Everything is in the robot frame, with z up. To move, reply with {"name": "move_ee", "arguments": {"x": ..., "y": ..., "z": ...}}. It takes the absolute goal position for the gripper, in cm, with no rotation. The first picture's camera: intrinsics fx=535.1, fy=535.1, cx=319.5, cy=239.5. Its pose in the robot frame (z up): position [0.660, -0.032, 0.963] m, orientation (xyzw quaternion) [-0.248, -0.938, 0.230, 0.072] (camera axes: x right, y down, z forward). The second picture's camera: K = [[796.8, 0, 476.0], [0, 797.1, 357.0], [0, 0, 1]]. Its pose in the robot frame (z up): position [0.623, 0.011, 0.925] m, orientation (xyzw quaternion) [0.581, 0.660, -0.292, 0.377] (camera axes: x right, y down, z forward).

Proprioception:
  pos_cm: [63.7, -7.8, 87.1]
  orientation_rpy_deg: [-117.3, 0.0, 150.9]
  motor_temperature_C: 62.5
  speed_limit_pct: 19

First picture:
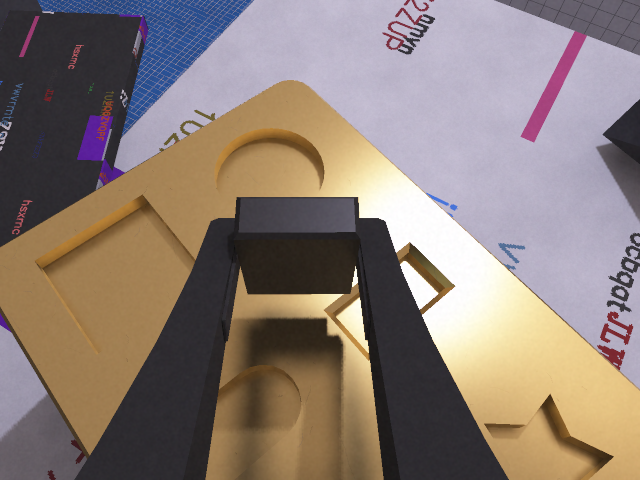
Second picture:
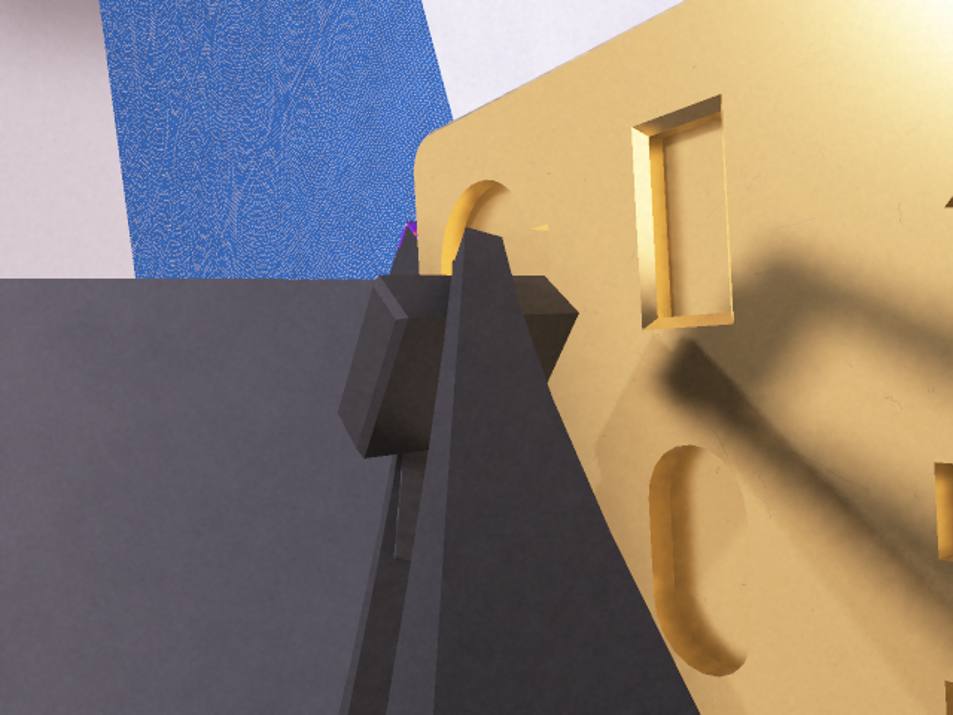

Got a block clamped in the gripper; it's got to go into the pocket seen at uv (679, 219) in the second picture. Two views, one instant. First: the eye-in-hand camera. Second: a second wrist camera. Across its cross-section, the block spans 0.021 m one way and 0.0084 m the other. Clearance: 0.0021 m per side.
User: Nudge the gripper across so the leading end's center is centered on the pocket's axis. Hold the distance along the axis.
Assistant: {"name": "move_ee", "arguments": {"x": 61.8, "y": -6.9, "z": 87.1}}
